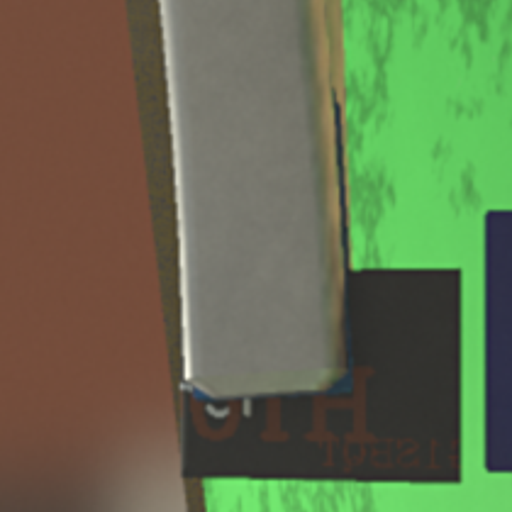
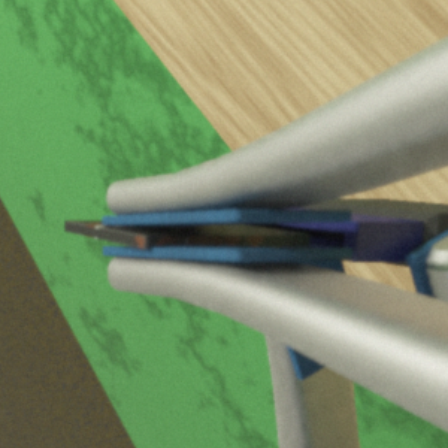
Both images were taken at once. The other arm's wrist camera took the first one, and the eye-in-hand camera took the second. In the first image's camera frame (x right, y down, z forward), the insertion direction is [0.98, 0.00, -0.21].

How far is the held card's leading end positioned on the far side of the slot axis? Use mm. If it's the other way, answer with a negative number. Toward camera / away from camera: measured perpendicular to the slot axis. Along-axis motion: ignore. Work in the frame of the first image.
-0.4

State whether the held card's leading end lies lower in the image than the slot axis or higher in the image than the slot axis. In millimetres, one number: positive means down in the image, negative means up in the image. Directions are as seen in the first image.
3.8

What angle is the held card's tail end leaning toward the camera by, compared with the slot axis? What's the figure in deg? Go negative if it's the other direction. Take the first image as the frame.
0

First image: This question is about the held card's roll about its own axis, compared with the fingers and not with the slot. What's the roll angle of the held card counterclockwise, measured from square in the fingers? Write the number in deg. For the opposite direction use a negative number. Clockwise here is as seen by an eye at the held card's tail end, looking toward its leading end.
-7
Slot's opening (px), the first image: [484, 341]
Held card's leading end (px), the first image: [461, 375]
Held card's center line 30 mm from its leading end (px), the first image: [198, 374]
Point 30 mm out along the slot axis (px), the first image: [219, 341]
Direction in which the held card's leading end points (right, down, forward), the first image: [0.98, 0.00, -0.21]
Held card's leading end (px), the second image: [255, 232]
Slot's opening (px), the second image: [284, 232]
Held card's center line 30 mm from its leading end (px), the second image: [110, 233]
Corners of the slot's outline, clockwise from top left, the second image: [233, 217], [345, 232], [343, 249], [232, 231]
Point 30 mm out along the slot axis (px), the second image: [137, 233]
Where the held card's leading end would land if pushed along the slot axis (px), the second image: [266, 232]
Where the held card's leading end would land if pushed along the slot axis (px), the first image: [484, 375]

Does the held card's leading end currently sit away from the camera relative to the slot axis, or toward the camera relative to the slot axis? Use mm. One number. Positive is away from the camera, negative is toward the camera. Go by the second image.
3.9
